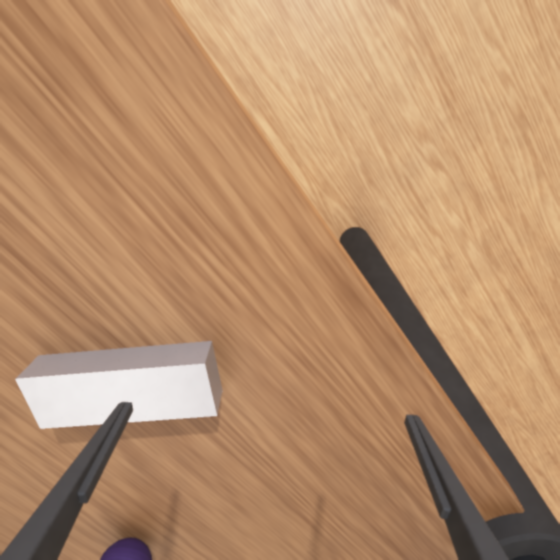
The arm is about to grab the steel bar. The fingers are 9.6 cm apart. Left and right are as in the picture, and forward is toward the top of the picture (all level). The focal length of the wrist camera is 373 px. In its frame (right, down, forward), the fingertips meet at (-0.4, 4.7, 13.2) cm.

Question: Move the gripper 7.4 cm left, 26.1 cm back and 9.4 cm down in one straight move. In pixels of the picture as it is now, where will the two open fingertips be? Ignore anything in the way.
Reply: (138, 554) and (247, 558)

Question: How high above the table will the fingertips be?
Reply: 1.5 cm

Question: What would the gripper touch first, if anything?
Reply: The ball
